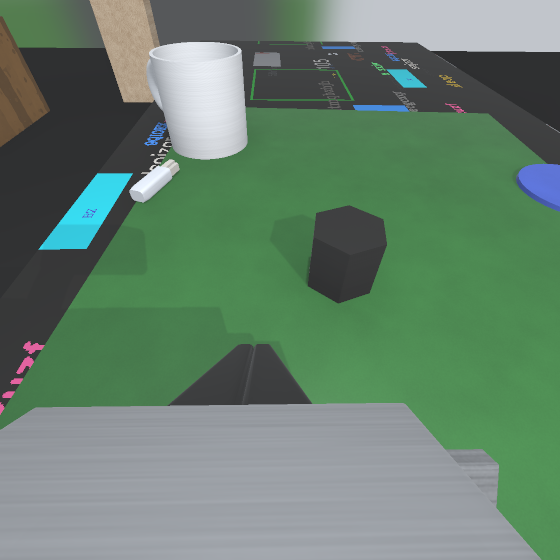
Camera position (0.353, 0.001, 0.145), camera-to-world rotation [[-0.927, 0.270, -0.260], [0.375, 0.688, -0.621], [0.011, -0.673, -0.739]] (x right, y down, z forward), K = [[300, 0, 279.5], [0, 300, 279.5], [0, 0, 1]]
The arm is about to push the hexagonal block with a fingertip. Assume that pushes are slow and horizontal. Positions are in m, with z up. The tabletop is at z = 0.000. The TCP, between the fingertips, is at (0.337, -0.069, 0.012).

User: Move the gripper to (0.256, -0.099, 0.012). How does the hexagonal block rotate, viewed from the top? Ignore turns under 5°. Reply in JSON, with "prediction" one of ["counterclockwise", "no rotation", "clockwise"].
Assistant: {"prediction": "counterclockwise"}

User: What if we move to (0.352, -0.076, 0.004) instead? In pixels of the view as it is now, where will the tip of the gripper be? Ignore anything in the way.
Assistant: (221, 361)

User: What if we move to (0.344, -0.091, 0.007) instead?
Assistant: (228, 330)
